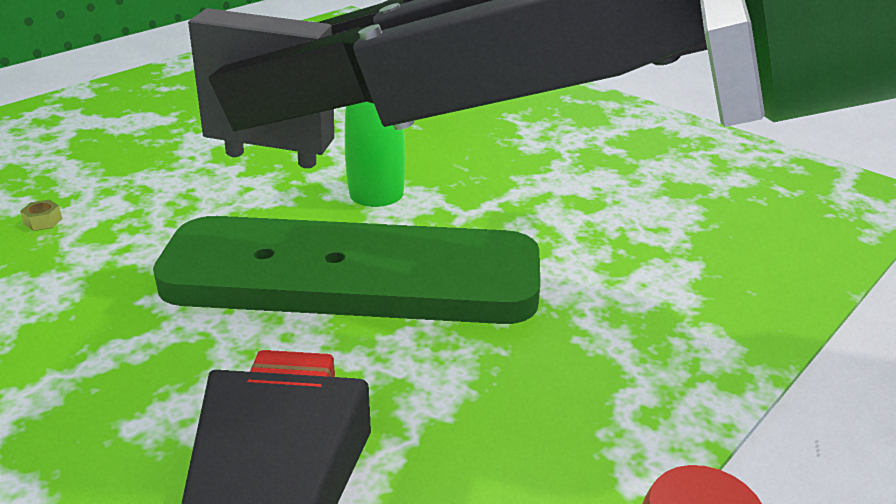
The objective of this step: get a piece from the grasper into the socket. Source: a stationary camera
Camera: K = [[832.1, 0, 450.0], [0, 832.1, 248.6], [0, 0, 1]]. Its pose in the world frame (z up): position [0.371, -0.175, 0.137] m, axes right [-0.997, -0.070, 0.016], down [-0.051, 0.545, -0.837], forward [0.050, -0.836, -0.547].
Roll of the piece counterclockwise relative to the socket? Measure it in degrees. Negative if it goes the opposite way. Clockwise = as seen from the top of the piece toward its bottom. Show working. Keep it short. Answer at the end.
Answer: Across its bottom, its midline runs from [226, 152] to [315, 166]
Matched to the socket, that would run from [224, 155] to [317, 163]
So it's rolled about 8° clockwise
Answer: -8
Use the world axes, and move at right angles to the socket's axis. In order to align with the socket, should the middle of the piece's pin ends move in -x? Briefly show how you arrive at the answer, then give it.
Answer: Move right ≈ 4.8 mm, along [-0.96, -0.28, 0.00]
Move away from the camera ≈ -2.0 mm, along [0.28, -0.96, 0.00]
x: 4.8 × -0.96 + -2.0 × 0.28 = -5.2 mm
Answer: yes
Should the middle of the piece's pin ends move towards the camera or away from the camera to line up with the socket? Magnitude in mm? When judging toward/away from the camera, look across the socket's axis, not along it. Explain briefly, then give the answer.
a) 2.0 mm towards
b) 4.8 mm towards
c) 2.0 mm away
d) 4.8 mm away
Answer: Bottom at [271, 159], socket at [299, 255]
Gap along the axis ≈ 29.3 mm
Pushed straight in, it lands at [281, 253]
Its miss has a component of 3.9 px away from the camera
Scale that way ≈ 1.94 px/mm
Offset = 3.9 / 1.94 = 2.0 mm
Answer: a
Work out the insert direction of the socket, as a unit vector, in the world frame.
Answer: [0.00, 0.00, -1.00]
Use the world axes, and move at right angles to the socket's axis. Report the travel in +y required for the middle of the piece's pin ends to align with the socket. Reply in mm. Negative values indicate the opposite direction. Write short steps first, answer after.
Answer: Move right ≈ 4.8 mm, along [-0.96, -0.28, 0.00]
Move away from the camera ≈ -2.0 mm, along [0.28, -0.96, 0.00]
y: 4.8 × -0.28 + -2.0 × -0.96 = 0.6 mm
Answer: 0.6
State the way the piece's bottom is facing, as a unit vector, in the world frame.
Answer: [0.04, -0.02, -1.00]
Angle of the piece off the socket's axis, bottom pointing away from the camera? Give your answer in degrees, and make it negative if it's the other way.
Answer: 2
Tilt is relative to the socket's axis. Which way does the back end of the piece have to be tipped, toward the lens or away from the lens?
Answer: Away from the lens
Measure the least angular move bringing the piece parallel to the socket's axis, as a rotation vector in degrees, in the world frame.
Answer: [1, 2, 0]
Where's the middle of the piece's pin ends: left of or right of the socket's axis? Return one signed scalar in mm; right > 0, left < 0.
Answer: -4.8
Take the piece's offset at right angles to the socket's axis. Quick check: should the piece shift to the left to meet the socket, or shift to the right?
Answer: It should shift to the right.
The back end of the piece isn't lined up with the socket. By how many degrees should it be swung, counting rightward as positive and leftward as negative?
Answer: -2°
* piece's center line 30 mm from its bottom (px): [262, 50]
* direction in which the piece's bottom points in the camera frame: [-0.05, 0.82, 0.57]
